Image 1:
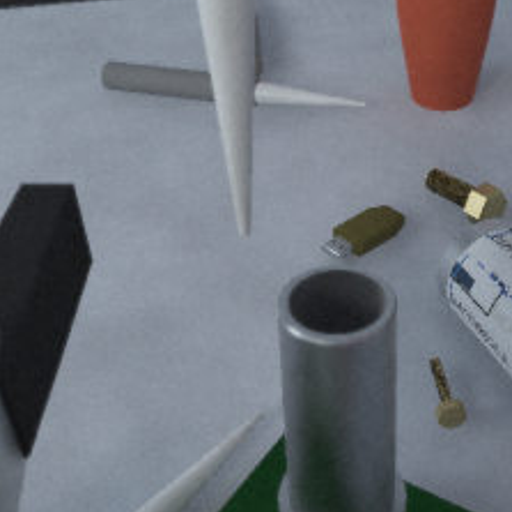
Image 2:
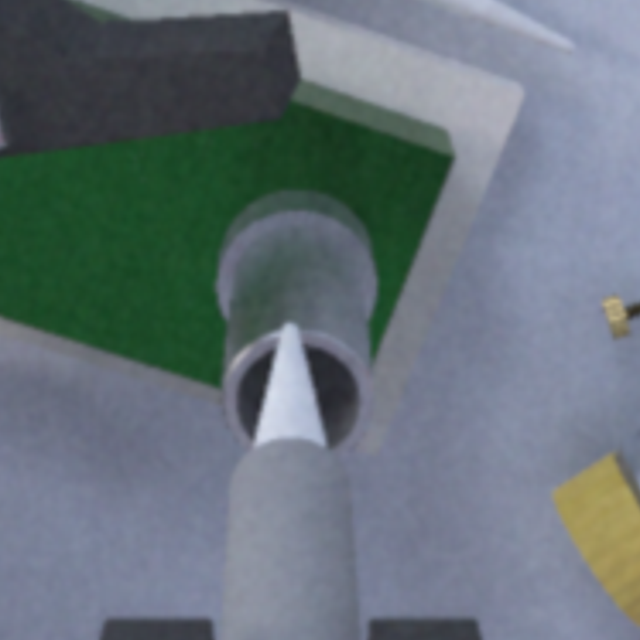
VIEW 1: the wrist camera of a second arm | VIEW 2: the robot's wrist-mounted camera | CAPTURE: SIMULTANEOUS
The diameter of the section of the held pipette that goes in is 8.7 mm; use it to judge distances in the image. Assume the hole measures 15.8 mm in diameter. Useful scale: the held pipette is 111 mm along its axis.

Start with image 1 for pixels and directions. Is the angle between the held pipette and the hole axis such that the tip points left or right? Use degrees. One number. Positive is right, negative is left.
0

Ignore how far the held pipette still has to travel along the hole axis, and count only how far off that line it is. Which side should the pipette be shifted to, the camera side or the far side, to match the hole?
The camera side, 3.0 mm.
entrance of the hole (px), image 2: [298, 402]
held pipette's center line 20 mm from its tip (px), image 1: [236, 119]
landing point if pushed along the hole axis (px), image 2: [290, 296]
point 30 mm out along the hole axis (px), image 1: [332, 138]
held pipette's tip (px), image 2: [290, 330]
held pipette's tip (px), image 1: [245, 232]
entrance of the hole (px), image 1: [337, 300]
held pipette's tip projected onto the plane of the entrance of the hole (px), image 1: [250, 294]
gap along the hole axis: 12.3 mm
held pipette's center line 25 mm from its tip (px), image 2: [290, 412]
